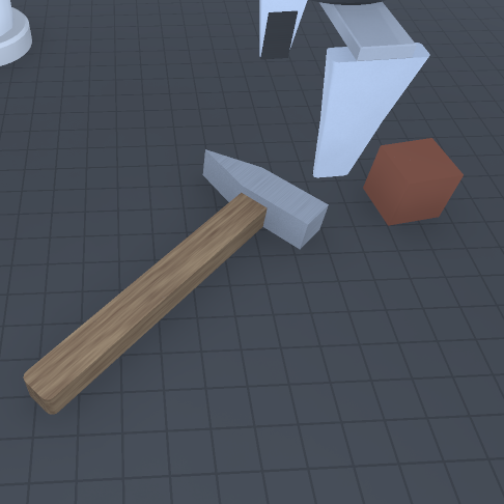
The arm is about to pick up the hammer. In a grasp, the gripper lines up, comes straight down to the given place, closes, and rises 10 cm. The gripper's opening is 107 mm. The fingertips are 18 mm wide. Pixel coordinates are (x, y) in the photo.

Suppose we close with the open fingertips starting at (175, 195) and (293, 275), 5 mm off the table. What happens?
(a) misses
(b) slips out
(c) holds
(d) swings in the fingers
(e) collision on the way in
c
